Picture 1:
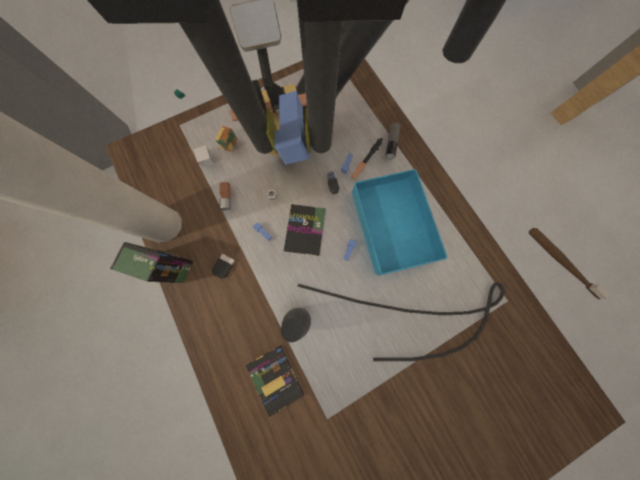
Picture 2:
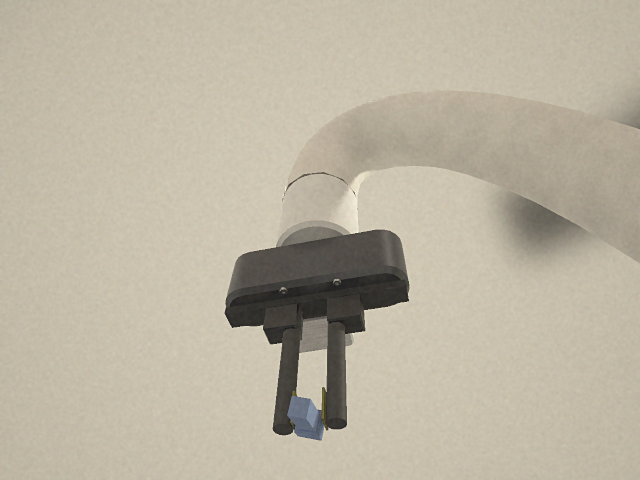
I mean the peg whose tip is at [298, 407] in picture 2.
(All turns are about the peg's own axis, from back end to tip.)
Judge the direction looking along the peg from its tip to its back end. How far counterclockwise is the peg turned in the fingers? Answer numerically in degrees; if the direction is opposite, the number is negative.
-15
